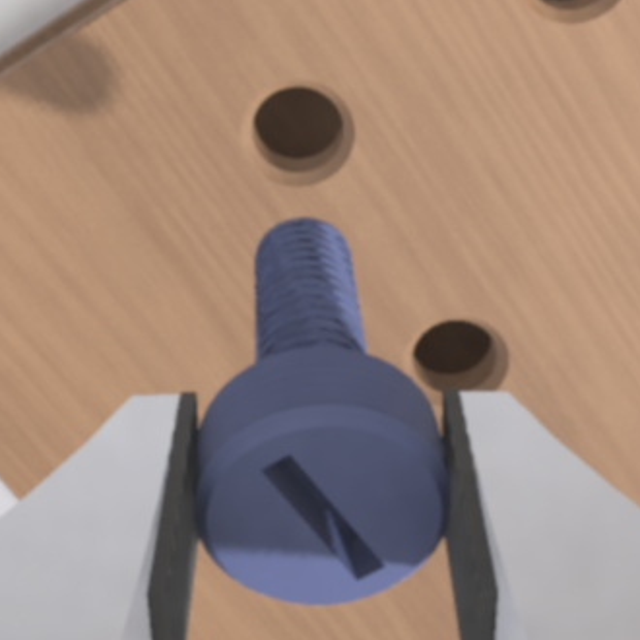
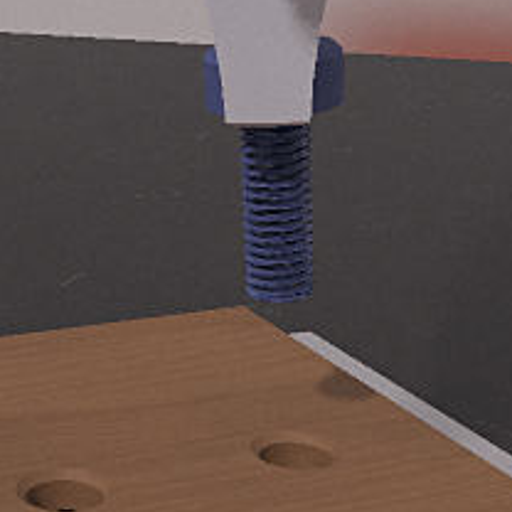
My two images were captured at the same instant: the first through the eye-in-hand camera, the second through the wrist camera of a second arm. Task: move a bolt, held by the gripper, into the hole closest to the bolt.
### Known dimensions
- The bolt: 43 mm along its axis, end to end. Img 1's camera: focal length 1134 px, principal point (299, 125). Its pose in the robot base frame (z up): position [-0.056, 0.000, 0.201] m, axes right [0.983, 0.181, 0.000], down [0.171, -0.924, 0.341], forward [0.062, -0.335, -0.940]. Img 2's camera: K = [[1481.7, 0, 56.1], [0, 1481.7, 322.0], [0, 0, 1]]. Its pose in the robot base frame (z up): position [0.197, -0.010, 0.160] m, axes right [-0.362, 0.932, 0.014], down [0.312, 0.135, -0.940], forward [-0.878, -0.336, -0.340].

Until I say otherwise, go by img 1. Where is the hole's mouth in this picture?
(297, 133)
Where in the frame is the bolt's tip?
(302, 257)
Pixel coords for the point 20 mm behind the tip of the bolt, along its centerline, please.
(311, 358)
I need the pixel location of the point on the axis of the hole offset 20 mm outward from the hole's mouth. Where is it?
(297, 188)
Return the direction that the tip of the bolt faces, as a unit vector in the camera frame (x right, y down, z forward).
[-0.04, -0.42, 0.90]
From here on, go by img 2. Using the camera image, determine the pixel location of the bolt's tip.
(279, 292)
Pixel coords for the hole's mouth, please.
(296, 449)
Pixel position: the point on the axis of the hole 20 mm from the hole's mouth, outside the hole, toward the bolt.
(304, 345)
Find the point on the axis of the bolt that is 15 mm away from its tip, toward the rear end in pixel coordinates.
(277, 209)
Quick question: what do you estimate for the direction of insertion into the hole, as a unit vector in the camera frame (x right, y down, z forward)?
[-0.01, 0.94, 0.34]
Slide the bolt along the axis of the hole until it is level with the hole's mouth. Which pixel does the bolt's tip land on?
(269, 448)
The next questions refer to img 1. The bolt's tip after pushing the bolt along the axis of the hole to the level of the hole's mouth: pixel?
(302, 165)
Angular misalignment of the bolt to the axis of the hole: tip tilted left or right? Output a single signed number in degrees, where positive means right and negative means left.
-2
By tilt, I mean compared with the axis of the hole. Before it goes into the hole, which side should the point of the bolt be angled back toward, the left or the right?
It should be angled back toward the right.
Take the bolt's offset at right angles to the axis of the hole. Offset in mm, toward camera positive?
-4.9 mm
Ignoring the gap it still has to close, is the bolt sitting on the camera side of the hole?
No
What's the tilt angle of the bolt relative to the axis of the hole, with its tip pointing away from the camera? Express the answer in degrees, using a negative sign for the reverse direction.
-5
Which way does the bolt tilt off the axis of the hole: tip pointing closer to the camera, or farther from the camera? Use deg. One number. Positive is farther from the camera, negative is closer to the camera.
-5
